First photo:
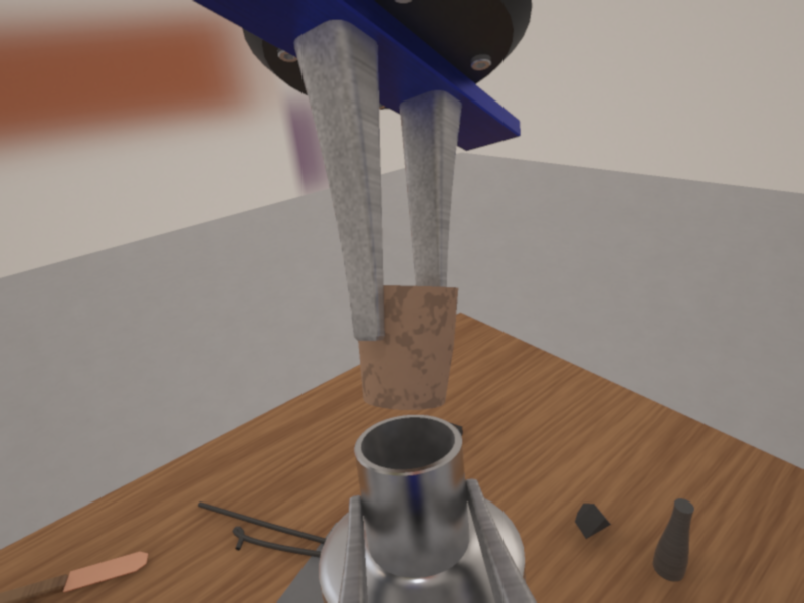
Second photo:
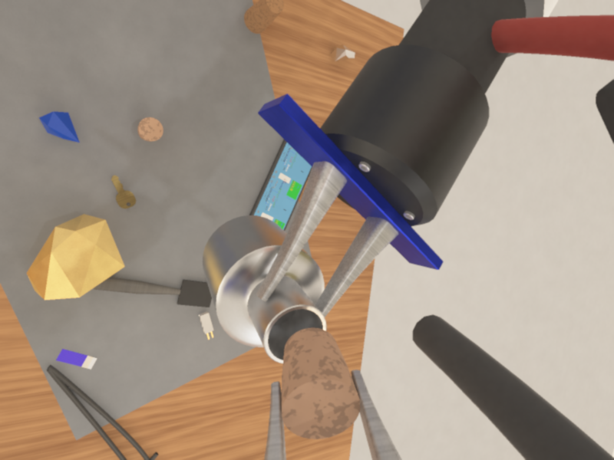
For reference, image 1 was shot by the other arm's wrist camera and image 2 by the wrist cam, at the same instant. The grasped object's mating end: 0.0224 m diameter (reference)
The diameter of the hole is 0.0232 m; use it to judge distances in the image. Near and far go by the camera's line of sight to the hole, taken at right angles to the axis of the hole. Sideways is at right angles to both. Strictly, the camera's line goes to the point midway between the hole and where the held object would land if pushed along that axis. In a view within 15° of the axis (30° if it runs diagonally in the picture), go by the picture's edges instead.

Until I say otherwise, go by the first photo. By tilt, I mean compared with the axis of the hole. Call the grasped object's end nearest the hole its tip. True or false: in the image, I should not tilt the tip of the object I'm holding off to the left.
True
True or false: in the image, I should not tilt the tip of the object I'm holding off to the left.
True
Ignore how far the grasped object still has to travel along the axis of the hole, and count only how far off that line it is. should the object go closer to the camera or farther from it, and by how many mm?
farther from the camera, 2 mm
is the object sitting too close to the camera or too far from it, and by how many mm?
too close to the camera, 2 mm
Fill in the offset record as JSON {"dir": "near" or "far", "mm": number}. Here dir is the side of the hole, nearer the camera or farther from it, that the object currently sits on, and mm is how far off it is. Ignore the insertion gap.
{"dir": "near", "mm": 2}
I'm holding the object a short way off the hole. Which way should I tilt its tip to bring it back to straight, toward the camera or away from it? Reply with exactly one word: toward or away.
away
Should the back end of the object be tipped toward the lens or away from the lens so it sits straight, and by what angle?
Toward the lens, 14°
